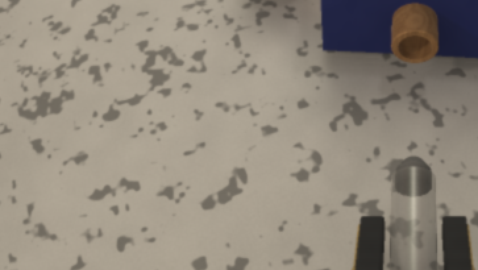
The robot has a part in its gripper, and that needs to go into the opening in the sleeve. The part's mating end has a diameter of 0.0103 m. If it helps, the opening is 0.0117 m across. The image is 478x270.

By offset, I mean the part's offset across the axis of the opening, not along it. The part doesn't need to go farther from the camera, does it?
Yes, it does.
